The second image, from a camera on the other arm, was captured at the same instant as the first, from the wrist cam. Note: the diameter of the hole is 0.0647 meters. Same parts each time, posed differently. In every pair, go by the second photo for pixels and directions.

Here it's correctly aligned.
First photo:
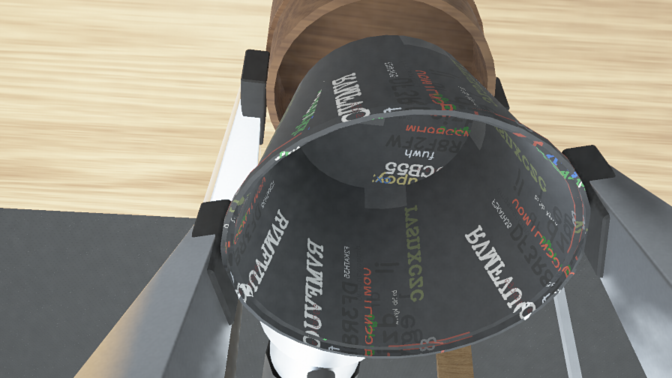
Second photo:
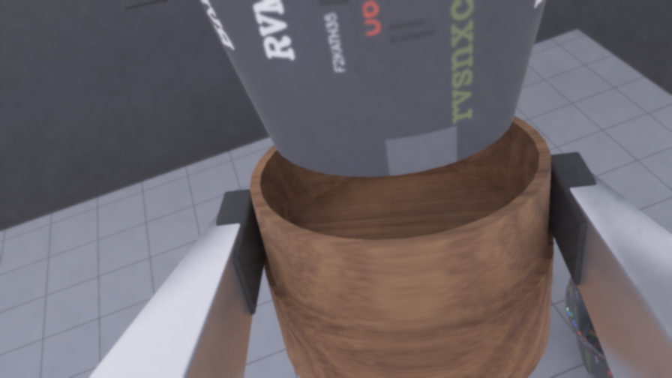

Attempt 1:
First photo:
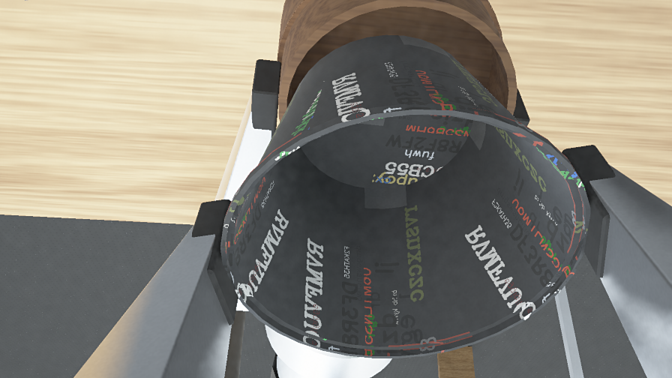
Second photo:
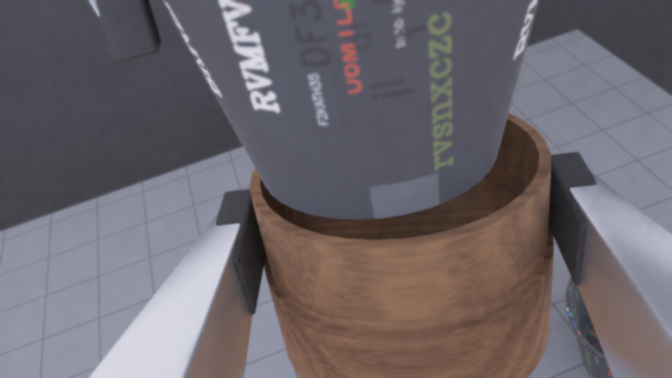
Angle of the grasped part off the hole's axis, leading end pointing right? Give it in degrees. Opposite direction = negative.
-0.1
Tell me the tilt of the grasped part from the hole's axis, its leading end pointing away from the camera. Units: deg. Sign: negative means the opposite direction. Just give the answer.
0.4
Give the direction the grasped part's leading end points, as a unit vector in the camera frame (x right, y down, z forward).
[0.14, 0.85, 0.51]

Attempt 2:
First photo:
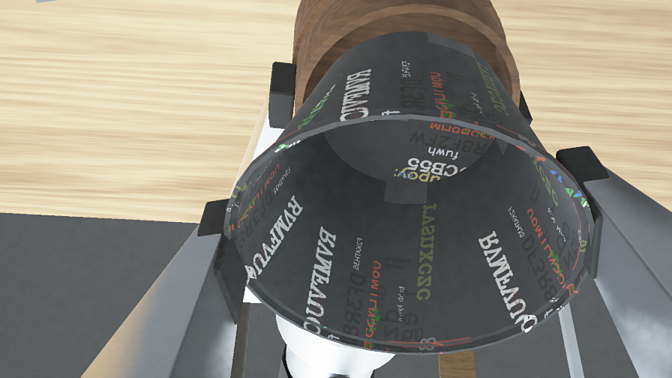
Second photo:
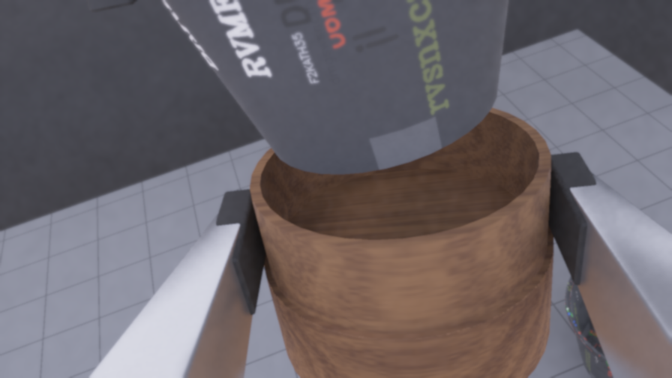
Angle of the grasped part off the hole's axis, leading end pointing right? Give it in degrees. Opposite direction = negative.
7.5
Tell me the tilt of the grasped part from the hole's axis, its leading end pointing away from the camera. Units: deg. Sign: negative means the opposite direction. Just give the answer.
3.4
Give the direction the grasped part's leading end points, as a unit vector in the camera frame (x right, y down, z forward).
[0.27, 0.79, 0.54]
